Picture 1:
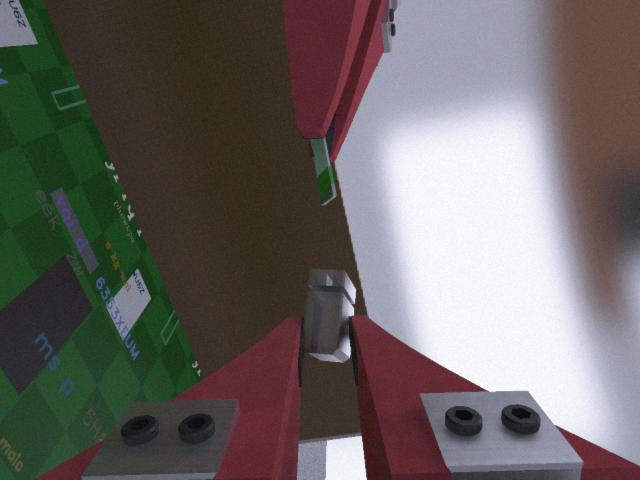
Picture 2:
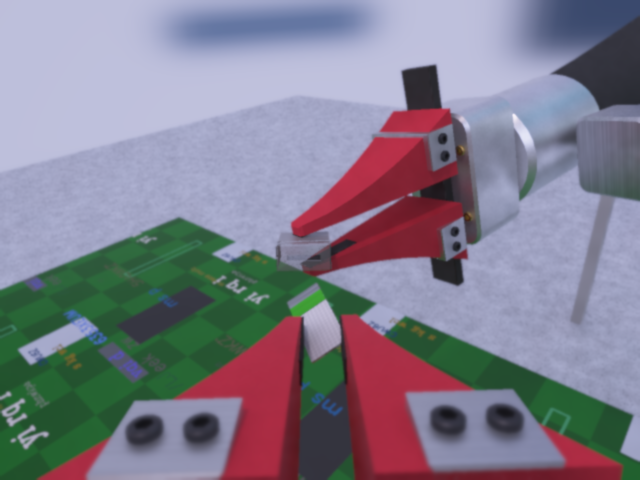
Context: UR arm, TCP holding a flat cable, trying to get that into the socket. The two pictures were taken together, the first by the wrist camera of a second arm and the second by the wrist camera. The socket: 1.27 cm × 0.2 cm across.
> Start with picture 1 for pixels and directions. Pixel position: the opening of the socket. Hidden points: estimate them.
(334, 279)
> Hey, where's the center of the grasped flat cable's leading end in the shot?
(329, 200)
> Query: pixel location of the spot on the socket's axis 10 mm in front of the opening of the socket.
(337, 249)
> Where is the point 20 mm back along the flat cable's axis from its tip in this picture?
(318, 143)
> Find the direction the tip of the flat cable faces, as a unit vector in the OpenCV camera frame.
[0.18, 0.98, -0.13]
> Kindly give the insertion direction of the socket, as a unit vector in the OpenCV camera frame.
[-0.11, 0.93, -0.34]
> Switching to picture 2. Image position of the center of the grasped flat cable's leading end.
(302, 293)
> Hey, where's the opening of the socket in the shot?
(303, 258)
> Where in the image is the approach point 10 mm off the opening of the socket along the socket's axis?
(303, 265)
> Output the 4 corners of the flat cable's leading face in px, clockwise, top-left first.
(287, 302), (316, 282), (318, 284), (289, 304)
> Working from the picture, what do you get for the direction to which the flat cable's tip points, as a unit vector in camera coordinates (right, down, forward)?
[-0.28, -0.44, 0.85]
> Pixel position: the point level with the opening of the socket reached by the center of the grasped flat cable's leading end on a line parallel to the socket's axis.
(304, 269)
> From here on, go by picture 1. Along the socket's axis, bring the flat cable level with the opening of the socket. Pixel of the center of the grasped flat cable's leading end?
(320, 278)
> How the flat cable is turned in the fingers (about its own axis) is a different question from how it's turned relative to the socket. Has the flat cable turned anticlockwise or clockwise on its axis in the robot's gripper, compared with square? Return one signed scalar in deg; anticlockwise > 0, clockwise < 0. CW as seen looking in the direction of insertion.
29
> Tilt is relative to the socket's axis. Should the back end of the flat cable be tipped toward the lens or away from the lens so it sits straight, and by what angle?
Away from the lens, 13°
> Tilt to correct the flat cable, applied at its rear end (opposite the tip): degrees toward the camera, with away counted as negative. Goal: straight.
-13°
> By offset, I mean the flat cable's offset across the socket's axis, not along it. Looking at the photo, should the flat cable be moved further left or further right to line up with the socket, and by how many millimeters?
Further right, 4 mm
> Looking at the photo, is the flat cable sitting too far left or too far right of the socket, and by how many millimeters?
Too far left, 4 mm
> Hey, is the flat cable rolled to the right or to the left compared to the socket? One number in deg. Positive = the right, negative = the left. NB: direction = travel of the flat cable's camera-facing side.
31
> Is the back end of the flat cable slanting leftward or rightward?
It slants leftward.
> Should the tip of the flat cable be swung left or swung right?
It should be swung left.
